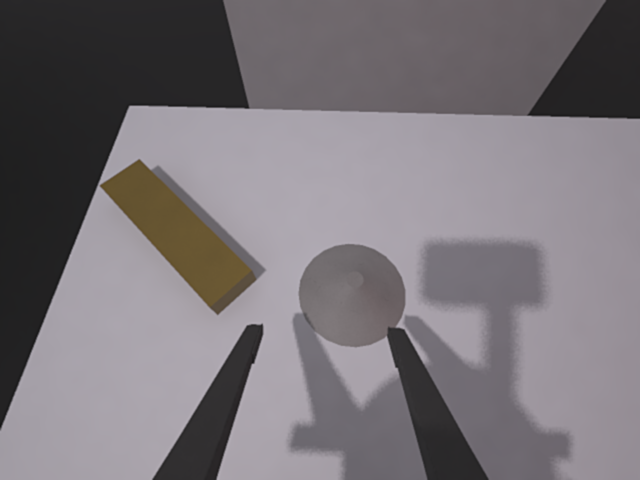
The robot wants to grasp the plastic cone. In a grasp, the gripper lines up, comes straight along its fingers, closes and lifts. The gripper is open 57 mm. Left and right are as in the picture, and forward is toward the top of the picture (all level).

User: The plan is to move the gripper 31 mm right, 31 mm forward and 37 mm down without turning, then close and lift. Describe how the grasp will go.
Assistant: A finger hits the plastic cone on the way in.

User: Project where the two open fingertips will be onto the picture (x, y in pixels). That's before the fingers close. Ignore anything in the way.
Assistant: (329, 289) and (425, 292)

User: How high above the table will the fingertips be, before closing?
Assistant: 10 mm

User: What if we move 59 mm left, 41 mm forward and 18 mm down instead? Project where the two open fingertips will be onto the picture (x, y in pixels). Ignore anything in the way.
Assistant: (167, 261) and (268, 263)

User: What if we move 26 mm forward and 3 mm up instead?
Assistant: (266, 272) and (383, 275)

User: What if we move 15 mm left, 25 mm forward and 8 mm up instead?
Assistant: (232, 271) and (352, 273)

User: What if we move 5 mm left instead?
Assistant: (252, 328) and (376, 331)

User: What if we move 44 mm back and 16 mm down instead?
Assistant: (261, 435) and (390, 439)

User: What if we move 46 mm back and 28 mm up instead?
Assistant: (240, 450) and (413, 456)
